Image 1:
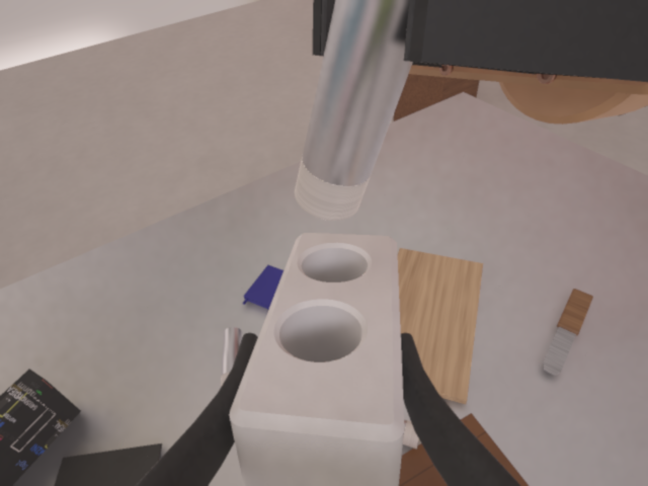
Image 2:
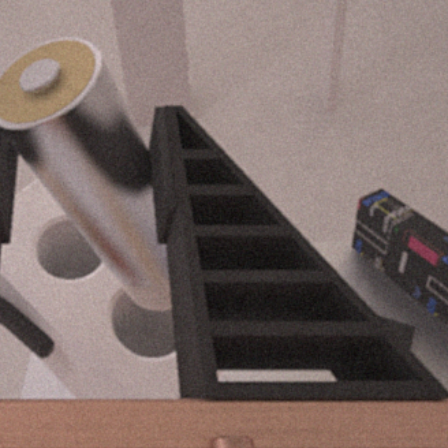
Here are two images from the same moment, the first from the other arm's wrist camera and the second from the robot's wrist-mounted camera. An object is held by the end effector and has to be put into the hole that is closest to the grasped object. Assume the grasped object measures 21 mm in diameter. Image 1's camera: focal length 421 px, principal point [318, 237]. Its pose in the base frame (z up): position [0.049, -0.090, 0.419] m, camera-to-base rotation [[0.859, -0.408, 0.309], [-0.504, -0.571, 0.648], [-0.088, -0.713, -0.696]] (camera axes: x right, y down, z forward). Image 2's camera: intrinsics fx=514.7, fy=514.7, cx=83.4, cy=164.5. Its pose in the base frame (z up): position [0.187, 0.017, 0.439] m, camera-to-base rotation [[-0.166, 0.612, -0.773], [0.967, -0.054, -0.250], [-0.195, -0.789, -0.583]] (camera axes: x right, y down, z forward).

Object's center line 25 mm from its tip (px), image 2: [131, 222]
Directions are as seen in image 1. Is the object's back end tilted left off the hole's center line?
No
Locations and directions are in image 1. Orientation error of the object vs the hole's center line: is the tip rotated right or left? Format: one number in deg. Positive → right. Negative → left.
-14
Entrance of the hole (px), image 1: [334, 261]
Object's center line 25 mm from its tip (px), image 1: [346, 130]
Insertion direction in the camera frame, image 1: [0.03, 0.87, 0.48]
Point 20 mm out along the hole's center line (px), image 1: [333, 208]
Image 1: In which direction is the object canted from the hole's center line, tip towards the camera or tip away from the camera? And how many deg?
17° away
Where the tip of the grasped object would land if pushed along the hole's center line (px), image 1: [328, 260]
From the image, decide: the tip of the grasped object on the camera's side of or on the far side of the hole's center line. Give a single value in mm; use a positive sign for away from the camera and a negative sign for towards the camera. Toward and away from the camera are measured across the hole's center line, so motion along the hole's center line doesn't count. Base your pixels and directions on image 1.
0.4
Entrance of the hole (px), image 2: [150, 317]
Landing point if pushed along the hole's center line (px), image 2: [155, 313]
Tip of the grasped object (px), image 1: [326, 198]
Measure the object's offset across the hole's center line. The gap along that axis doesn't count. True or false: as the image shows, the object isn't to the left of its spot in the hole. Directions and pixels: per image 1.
False
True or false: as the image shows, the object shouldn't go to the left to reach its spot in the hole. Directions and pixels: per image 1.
True
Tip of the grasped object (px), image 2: [162, 273]
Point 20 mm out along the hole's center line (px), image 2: [156, 283]
